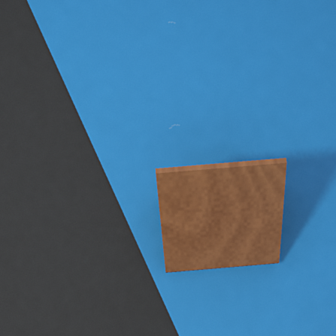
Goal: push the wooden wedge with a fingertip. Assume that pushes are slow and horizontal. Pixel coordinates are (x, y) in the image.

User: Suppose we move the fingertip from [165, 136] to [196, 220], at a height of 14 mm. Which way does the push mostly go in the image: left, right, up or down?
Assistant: down

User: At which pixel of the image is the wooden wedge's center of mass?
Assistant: [219, 210]

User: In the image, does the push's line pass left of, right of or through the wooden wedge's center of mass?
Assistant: Left of it

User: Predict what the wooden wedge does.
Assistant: It slides, and turns counterclockwise by about 45° (seen from above).
